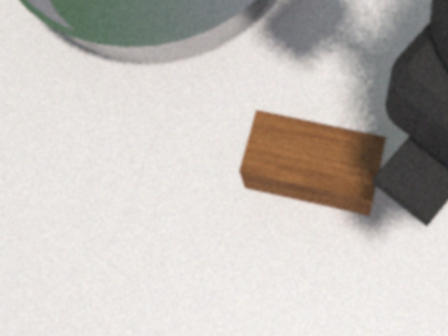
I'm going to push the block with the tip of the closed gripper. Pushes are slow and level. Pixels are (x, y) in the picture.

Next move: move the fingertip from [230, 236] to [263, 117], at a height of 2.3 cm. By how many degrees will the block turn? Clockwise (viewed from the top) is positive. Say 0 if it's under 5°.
49
